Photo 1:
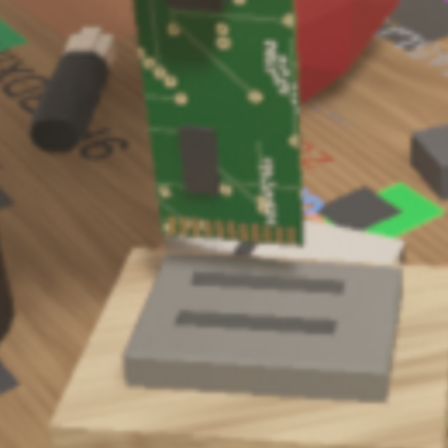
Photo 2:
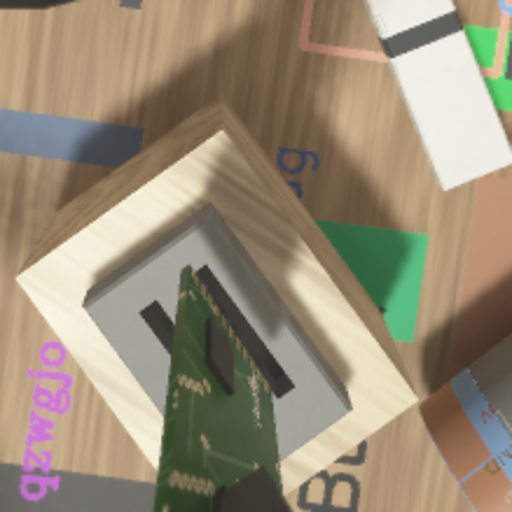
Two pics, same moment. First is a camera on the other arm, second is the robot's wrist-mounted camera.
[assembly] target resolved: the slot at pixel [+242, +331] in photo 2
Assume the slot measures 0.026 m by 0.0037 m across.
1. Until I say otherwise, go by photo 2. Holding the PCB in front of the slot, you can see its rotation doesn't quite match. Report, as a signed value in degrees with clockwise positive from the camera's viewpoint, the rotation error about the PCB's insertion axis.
+2.8 degrees

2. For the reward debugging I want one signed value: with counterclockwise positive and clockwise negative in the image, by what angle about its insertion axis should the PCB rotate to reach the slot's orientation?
2.8°

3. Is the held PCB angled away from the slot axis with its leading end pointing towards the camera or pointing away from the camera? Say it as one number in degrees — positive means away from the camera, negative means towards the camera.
0.0

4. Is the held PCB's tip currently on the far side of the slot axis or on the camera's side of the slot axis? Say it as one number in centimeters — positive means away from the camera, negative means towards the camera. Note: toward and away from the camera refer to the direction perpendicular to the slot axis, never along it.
-0.48

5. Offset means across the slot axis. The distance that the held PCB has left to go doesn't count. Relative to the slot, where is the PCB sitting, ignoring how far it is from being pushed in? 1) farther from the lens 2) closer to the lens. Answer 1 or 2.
2
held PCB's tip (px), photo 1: (233, 239)
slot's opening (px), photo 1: (268, 282)
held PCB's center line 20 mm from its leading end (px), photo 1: (224, 136)
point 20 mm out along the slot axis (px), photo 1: (261, 184)
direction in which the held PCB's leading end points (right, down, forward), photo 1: [-0.03, 0.84, 0.54]
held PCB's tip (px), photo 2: (226, 328)
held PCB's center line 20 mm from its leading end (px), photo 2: (227, 399)
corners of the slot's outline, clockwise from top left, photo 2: (188, 276), (206, 263), (295, 386), (278, 399)
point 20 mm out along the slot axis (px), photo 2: (245, 398)
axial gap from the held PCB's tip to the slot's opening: 0.84 cm
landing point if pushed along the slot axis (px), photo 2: (225, 304)
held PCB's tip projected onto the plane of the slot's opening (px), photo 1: (236, 279)

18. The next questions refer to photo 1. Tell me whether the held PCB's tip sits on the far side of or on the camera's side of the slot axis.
far side
